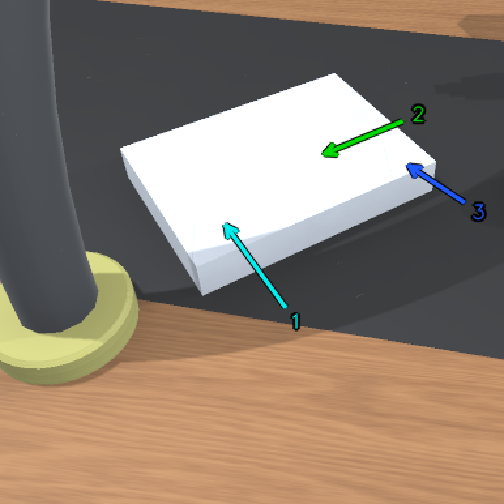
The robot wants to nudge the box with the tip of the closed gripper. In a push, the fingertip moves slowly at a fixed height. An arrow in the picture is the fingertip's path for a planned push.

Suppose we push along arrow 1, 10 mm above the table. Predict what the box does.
It slides, and turns clockwise by about 20° (seen from above).
